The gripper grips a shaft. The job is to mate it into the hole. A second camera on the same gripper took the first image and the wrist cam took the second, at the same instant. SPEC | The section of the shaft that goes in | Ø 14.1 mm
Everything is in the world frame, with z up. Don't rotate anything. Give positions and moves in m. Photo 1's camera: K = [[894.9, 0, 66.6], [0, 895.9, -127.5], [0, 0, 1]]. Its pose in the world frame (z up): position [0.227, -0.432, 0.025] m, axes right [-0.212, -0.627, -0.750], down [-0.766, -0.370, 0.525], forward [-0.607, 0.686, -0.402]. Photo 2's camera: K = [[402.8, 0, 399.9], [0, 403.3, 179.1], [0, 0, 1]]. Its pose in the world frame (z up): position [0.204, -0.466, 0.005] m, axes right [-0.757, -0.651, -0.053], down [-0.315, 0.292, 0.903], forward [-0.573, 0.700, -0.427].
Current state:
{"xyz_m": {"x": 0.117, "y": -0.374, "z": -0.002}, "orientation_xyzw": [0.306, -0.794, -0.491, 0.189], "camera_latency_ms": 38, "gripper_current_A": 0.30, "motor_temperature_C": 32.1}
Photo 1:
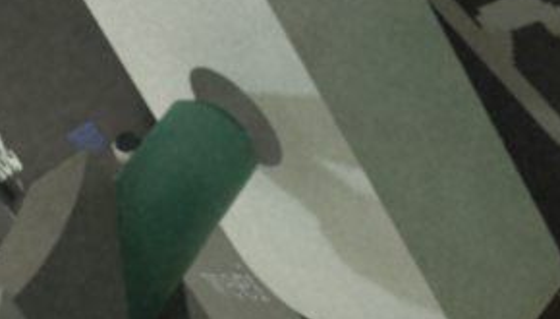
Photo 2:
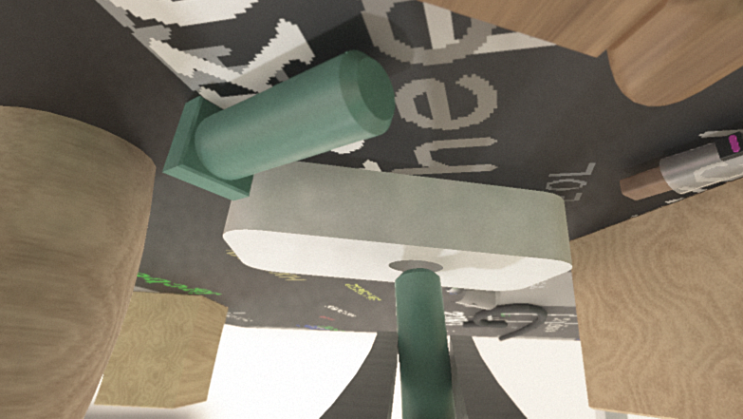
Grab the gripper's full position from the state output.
{"x": 0.117, "y": -0.374, "z": -0.002}
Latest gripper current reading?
0.30 A
